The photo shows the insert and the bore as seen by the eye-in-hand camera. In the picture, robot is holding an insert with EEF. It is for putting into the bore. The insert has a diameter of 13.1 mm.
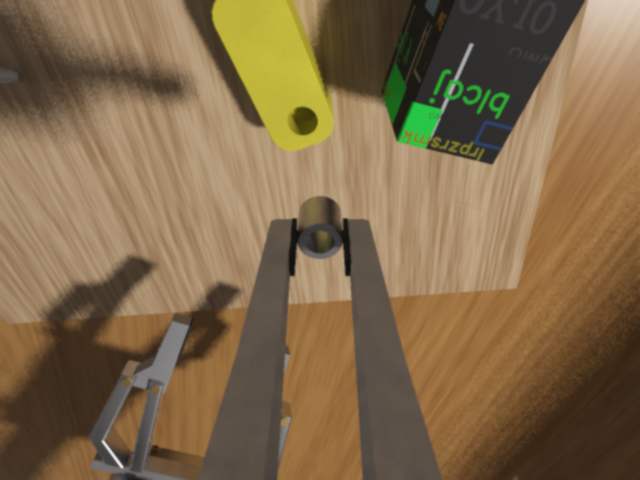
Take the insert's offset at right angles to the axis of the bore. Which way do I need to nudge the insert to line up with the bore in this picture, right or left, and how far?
Left, 8 mm
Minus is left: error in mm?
8 mm
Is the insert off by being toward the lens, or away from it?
Toward the lens, 1 mm.
